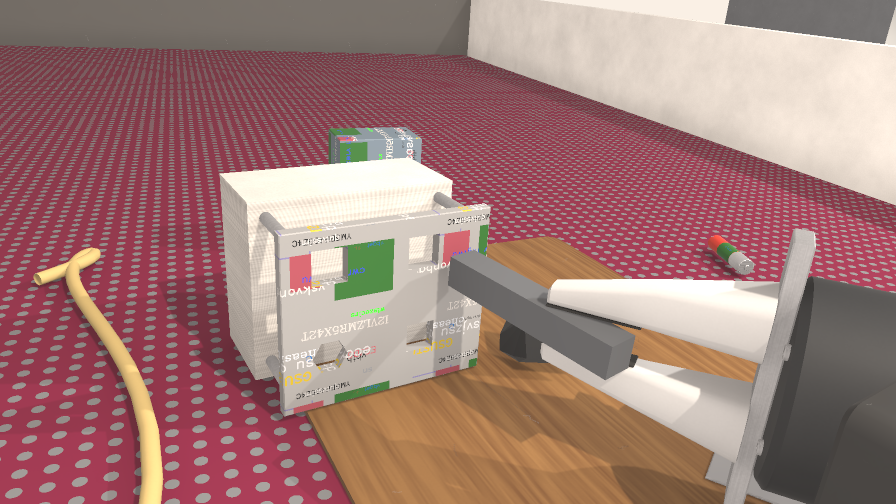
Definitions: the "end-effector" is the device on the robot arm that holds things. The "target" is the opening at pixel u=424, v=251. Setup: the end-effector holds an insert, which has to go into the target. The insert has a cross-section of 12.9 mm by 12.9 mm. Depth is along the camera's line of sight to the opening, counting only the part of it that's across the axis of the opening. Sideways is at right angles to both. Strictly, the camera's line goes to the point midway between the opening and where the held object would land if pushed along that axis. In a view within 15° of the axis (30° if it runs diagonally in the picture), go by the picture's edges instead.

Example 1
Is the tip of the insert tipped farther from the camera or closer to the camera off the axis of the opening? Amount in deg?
10.1° closer
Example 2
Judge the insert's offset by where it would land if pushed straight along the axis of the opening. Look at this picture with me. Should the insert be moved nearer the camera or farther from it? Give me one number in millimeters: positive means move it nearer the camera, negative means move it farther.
+16.0 mm
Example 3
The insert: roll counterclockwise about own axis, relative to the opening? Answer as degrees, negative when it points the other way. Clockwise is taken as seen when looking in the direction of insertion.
0.0
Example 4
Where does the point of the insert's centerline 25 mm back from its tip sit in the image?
(504, 292)
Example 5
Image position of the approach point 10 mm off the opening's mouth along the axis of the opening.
(436, 260)
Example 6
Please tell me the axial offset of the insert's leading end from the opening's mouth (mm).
5.3
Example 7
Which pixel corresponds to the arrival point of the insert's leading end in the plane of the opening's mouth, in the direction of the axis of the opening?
(454, 262)
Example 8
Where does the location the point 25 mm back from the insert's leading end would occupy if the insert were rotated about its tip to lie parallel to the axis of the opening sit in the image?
(495, 291)
